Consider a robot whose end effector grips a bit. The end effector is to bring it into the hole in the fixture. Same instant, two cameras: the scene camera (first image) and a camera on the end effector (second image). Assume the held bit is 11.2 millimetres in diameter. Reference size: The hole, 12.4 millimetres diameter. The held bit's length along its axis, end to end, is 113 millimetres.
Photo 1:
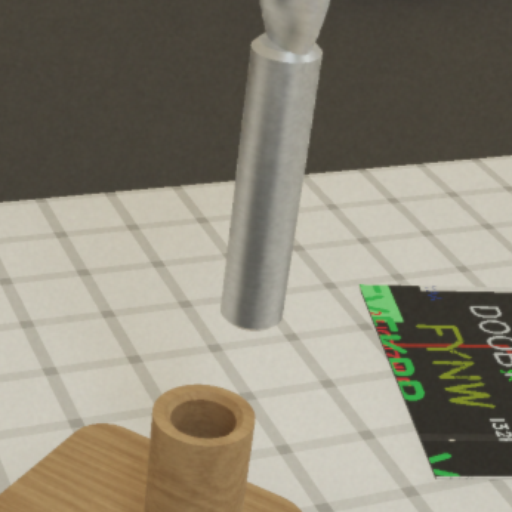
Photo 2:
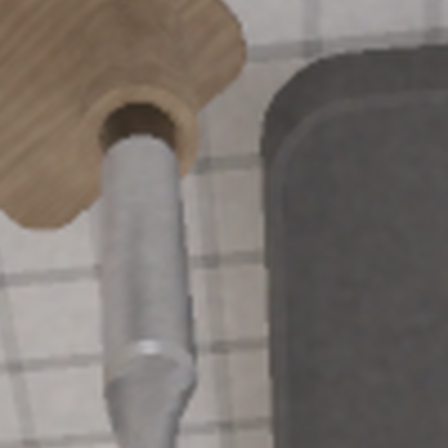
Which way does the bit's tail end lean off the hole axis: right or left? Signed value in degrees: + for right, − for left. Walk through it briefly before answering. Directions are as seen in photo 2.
Leading end at [140, 167]
50 mm back along its center line: [150, 381]
If it were straight, that would be at [146, 381]
The difference has a component of 3.9 px right
At about 8.72 px/mm, that's 3.9 / 8.72 = 0.4 mm
Its tail end leans asin(0.4 / 50) = 0° that way
Answer: 0

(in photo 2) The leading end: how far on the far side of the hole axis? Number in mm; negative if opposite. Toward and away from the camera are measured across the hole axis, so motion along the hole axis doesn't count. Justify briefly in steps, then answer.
Photo 2: leading end at [140, 167], hole at [138, 141]
Photo 1: leading end at [250, 317], hole at [204, 414]
Let g be the gap along the axis, d the offset away from photo 2's camera, and s the offset to the right in photo 2
s ≈ 0.1 mm
In photo 2 it looks 3.7 mm out along the axis: 0.47 g + 0.88 d = 3.7
In photo 1 it looks 18.0 mm out along the axis: 0.81 g - 0.21 d - 0.55 s = 18.0
Solving: g = 20.5 mm, d = -6.8 mm
Answer: -6.8
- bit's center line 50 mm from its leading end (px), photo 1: [287, 46]
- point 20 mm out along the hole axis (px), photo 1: [214, 323]
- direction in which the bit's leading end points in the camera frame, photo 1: [-0.10, 0.80, 0.60]
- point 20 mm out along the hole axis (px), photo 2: [140, 207]
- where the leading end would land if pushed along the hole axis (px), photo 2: [138, 102]
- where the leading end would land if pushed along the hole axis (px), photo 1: [238, 410]

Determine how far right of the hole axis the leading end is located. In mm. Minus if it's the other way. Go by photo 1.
6.4

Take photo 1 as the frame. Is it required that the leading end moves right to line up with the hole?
no

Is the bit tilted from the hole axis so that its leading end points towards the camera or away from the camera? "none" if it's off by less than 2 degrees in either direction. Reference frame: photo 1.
none
